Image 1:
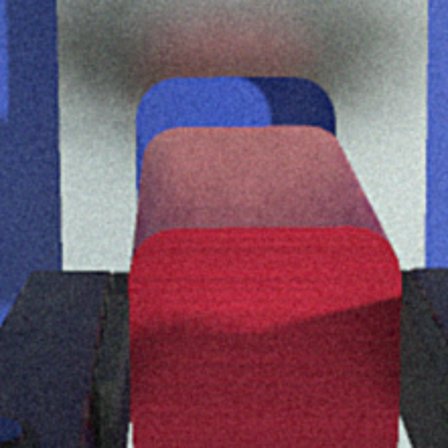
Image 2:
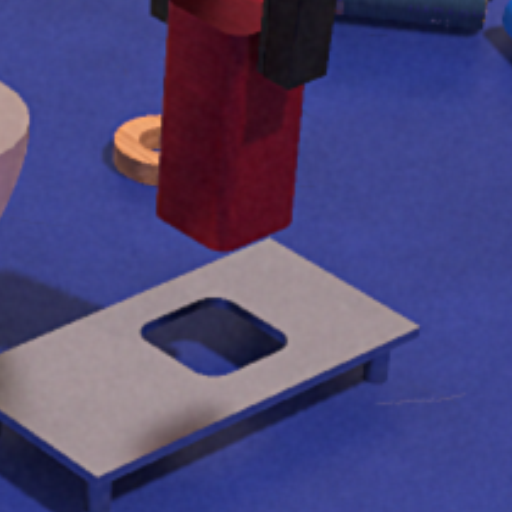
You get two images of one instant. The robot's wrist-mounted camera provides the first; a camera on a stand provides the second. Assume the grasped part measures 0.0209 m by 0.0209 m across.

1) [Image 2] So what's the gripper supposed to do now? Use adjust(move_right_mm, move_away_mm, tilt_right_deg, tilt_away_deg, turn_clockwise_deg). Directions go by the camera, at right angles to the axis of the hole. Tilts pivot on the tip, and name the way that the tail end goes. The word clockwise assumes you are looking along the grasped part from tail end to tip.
adjust(-0.1, 0.0, 0, 0, 0)
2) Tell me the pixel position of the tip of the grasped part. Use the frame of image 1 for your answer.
(243, 225)
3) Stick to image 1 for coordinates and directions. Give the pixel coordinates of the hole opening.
(235, 175)
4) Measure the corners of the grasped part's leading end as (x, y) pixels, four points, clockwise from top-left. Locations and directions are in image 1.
(141, 127), (345, 125), (344, 321), (144, 323)
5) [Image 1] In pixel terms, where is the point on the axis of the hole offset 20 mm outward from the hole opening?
(241, 211)
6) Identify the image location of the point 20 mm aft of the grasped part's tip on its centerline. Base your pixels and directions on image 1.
(251, 274)
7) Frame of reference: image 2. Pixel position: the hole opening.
(213, 336)
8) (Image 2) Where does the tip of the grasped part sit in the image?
(223, 216)
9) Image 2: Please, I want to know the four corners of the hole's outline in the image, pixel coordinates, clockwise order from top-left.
(129, 330), (217, 291), (299, 342), (210, 382)
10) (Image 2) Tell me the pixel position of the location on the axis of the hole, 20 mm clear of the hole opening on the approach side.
(220, 249)
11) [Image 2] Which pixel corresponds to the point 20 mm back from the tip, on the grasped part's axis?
(230, 125)
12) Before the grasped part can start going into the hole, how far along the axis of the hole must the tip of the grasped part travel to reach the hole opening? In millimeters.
27.3 mm
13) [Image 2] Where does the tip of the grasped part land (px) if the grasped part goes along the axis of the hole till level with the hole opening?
(214, 336)
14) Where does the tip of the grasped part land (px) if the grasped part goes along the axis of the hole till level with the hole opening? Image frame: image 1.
(236, 174)
